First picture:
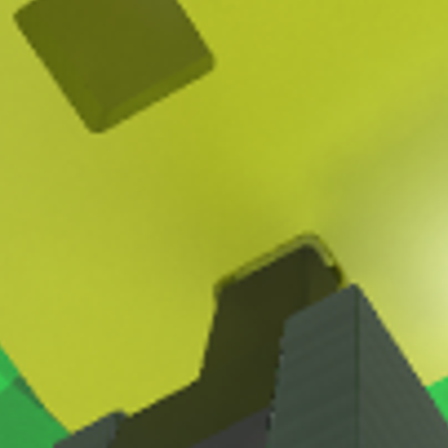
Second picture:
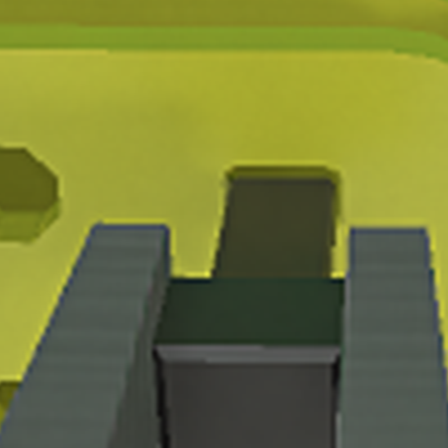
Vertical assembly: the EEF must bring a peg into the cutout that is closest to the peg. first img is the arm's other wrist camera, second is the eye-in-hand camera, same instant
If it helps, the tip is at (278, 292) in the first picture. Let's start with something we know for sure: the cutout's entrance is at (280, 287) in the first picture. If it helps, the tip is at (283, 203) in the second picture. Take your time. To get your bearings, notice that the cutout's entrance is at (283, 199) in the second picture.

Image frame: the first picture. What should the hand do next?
It's lined up and straight, so slide it straight in.
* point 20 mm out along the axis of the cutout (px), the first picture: (264, 383)
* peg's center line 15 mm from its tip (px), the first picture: (266, 363)
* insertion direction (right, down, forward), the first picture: [0.00, -0.31, 0.95]
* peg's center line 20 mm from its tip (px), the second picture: (270, 295)
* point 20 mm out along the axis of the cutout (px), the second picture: (270, 289)
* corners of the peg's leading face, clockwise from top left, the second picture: (228, 176), (336, 177), (336, 230), (231, 229)
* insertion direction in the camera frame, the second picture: [0.00, -0.31, 0.95]
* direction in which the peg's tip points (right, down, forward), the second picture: [0.00, -0.31, 0.95]
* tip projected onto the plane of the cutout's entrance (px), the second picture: (283, 199)
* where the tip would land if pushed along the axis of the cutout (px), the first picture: (279, 287)
